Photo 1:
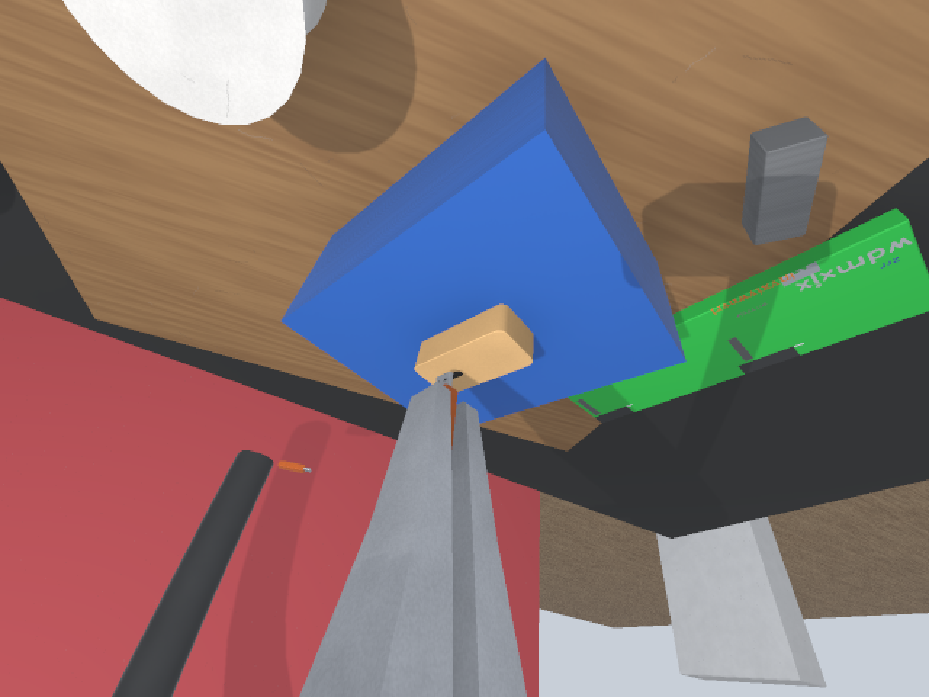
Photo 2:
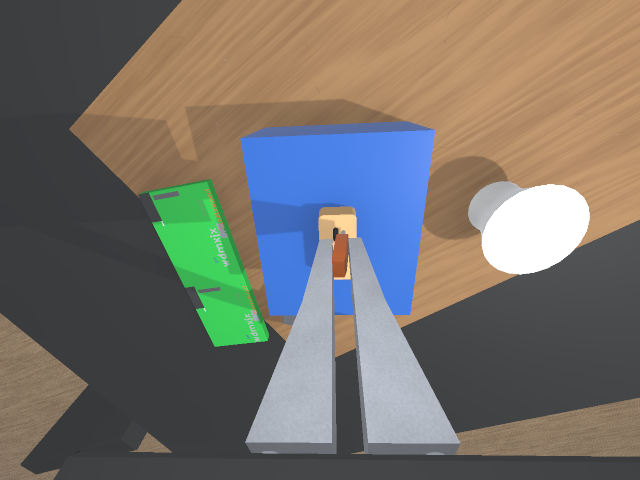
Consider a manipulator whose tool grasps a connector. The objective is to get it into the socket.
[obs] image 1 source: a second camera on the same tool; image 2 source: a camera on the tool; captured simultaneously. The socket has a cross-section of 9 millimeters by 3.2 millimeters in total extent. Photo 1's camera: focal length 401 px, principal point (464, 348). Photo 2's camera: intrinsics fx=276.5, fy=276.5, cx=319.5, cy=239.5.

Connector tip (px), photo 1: (444, 375)
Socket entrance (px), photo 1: (453, 375)
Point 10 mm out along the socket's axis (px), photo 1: (449, 396)
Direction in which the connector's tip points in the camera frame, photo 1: [0.08, -0.81, 0.58]
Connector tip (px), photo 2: (343, 236)
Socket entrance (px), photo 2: (335, 234)
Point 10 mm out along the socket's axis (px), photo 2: (335, 242)
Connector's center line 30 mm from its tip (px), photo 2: (339, 263)
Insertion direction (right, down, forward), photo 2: [0.04, -0.45, 0.89]
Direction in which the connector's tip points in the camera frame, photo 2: [0.14, -0.44, 0.88]
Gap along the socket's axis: 2.9 mm
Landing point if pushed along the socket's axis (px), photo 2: (343, 234)
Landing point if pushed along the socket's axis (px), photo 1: (446, 369)
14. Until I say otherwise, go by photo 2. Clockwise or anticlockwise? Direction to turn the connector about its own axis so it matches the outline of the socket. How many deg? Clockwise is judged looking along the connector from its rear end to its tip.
Clockwise, 1.8 degrees
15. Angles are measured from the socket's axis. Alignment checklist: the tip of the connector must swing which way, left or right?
left
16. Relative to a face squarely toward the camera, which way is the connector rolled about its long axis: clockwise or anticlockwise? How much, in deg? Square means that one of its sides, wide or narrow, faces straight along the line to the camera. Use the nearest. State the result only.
Anticlockwise, 10.0 degrees
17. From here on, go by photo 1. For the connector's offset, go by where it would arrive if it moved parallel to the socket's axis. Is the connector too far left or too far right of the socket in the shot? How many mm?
Left, 3.4 mm
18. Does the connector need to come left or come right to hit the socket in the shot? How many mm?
Right, 3.4 mm
